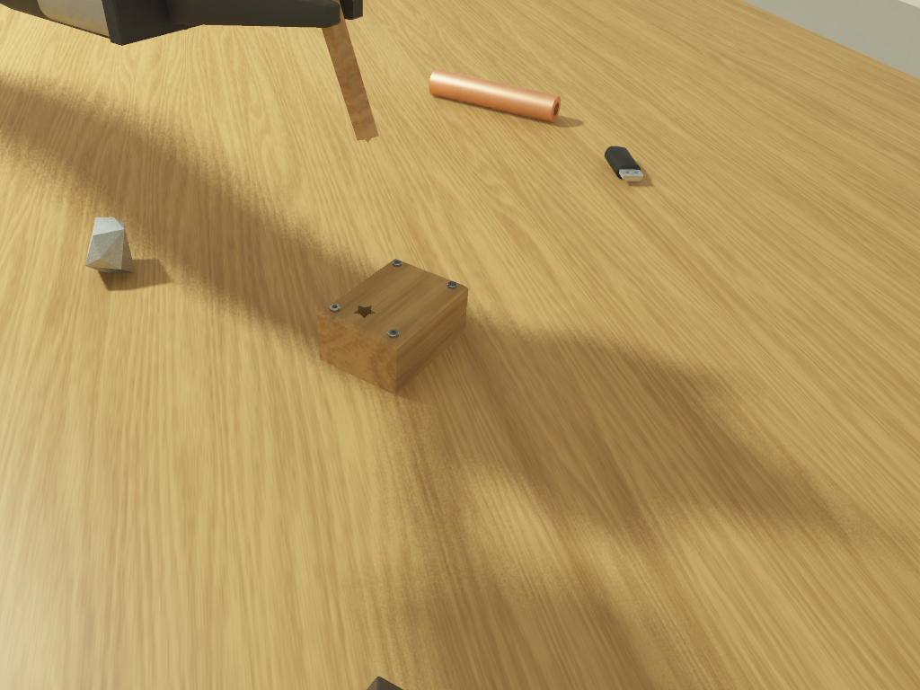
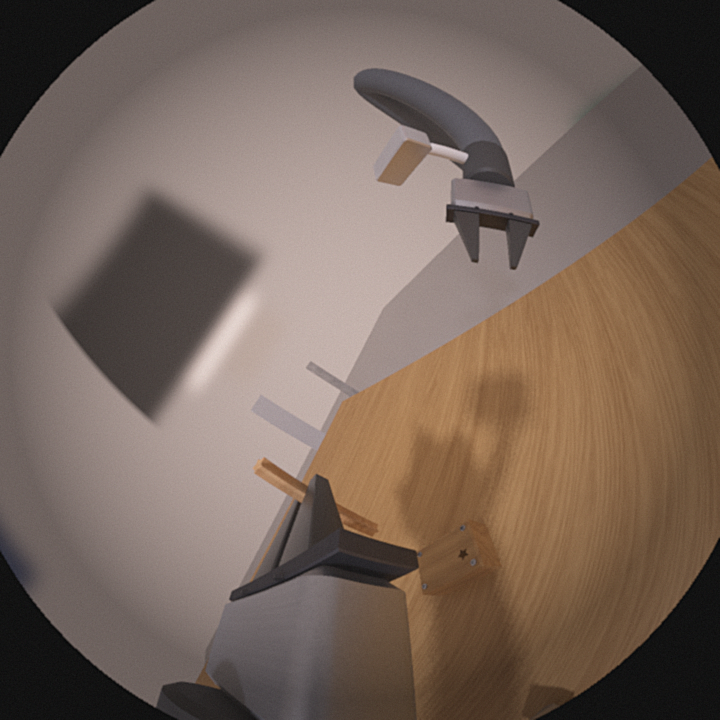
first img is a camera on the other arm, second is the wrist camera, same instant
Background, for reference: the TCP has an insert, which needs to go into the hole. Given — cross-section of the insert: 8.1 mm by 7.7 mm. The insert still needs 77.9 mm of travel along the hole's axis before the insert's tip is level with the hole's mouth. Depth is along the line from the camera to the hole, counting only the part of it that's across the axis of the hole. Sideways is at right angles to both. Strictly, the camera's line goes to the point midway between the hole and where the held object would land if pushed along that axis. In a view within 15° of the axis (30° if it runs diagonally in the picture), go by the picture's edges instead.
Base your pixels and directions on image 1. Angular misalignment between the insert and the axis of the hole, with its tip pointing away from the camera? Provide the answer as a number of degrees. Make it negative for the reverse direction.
8
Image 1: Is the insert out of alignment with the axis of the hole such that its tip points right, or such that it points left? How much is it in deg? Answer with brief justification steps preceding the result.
Tip at (367, 136)
30 mm back along its center line: (344, 58)
If it were straight, that would be at (367, 51)
The difference has a component of 22.9 px left
At about 3.0 px/mm, that's 22.9 / 3.0 = 7.6 mm
Its rear end leans asin(7.6 / 30) = 15° that way, so its tip points right
Answer: 15° right
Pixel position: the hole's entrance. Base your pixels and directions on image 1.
(364, 311)
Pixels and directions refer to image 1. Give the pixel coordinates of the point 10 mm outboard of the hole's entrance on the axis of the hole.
(364, 291)
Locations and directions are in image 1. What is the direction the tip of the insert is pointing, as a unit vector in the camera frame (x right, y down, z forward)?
[0.17, 0.67, 0.73]
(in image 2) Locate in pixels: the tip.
(373, 530)
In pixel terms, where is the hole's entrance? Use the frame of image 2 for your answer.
(463, 554)
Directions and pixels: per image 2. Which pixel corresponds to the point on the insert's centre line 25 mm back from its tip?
(343, 515)
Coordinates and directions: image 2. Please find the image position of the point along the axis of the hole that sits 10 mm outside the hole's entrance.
(454, 552)
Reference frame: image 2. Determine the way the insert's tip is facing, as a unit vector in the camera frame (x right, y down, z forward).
[0.63, 0.69, 0.35]
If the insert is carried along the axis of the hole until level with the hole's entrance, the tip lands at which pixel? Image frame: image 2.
(461, 552)
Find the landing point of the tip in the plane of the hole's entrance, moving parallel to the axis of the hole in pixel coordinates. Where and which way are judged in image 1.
(369, 311)
